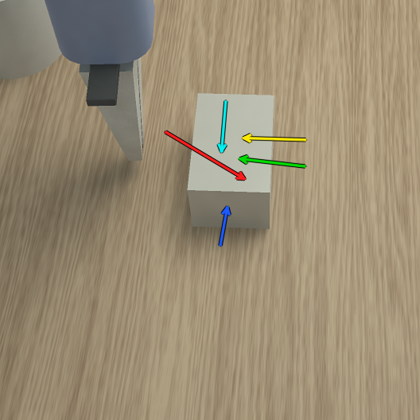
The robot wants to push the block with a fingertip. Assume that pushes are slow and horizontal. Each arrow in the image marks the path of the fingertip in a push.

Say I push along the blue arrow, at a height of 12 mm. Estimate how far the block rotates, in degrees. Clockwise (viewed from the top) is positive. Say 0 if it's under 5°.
0
